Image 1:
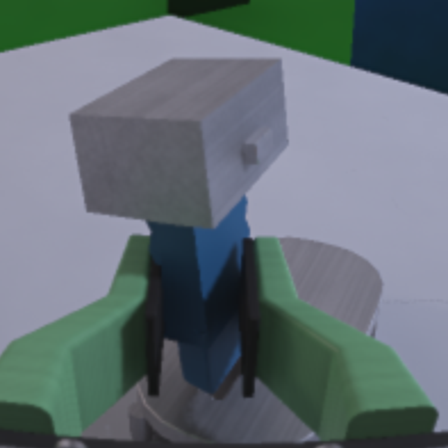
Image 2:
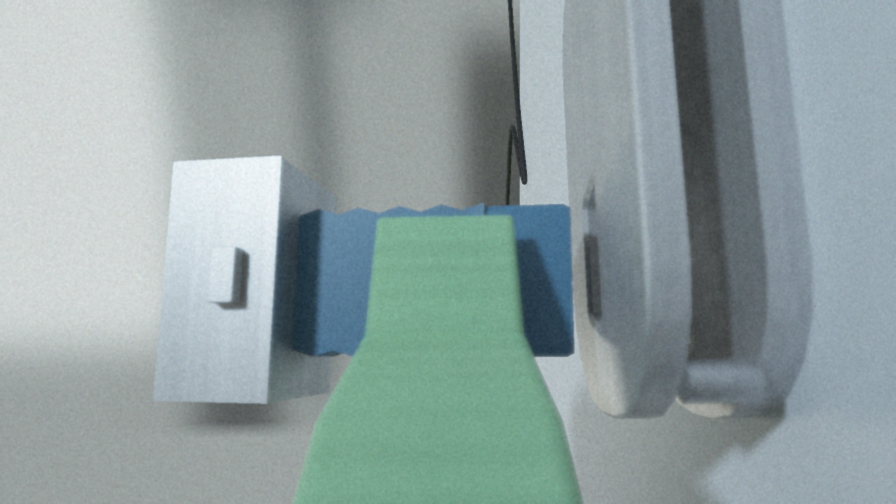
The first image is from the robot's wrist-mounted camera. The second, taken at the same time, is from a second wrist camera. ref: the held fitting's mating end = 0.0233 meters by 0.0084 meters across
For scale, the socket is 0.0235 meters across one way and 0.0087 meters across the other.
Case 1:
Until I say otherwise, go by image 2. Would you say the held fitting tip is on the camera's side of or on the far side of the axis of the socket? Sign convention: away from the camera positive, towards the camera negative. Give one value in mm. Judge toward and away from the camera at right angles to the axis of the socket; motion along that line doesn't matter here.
-0.4
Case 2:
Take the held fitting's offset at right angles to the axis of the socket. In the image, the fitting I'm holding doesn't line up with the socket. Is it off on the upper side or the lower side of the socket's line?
lower
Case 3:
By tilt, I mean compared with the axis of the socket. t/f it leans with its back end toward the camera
false
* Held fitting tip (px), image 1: (218, 359)
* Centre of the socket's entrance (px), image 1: (225, 359)
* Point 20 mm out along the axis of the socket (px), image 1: (228, 289)
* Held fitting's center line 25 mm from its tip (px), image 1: (205, 262)
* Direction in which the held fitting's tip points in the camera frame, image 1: [0.11, 0.97, 0.22]
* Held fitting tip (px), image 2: (571, 281)
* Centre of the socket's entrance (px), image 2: (591, 255)
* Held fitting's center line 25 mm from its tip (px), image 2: (415, 283)
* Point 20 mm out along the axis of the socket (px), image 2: (463, 258)
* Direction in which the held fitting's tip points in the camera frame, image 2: [0.99, -0.02, -0.17]
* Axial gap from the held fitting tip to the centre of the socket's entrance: 3.2 mm
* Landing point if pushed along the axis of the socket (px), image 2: (592, 280)
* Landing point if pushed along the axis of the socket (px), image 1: (217, 370)
